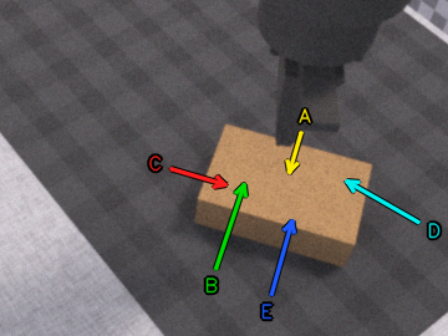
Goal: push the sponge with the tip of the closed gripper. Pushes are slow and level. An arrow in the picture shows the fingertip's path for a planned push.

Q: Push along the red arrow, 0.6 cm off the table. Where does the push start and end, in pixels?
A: From (171, 169) to (225, 184)

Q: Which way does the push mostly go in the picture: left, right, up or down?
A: right

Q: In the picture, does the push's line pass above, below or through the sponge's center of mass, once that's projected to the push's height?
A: Through it

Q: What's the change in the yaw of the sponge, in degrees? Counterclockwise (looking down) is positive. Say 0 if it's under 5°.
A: 0
